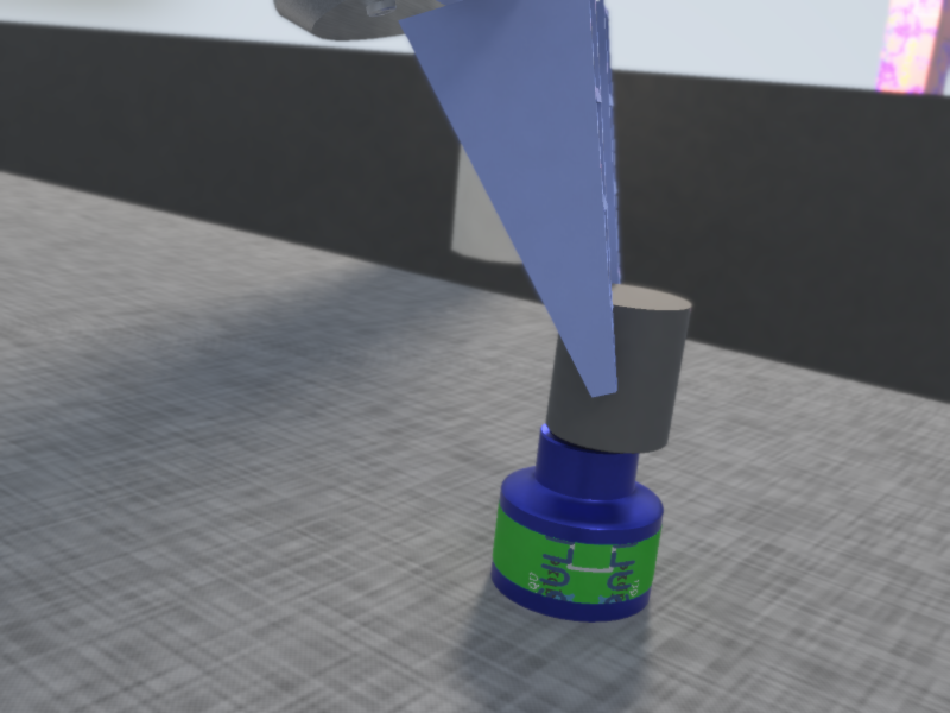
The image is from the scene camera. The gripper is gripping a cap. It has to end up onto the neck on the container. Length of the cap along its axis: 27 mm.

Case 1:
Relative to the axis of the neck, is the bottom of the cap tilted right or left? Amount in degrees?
Left, 1°
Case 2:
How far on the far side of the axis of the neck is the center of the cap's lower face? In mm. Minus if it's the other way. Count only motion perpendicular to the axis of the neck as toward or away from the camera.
-2
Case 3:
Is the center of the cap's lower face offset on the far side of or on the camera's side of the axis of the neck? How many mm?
Camera's side, 2 mm
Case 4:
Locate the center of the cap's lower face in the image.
(606,432)
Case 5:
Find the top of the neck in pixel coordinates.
(590,434)
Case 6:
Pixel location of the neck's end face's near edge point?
(587,450)
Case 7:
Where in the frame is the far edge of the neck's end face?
(592,420)
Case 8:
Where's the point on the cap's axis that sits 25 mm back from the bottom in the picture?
(625,306)
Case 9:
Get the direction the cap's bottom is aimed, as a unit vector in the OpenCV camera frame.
[-0.12, 0.96, 0.25]
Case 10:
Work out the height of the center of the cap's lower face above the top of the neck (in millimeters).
2 mm
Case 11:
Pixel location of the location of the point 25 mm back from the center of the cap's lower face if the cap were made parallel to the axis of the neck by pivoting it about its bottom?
(624,306)
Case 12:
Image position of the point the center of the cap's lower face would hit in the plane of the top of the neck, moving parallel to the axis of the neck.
(605,439)
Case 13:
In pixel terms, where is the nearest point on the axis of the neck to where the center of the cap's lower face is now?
(591,427)
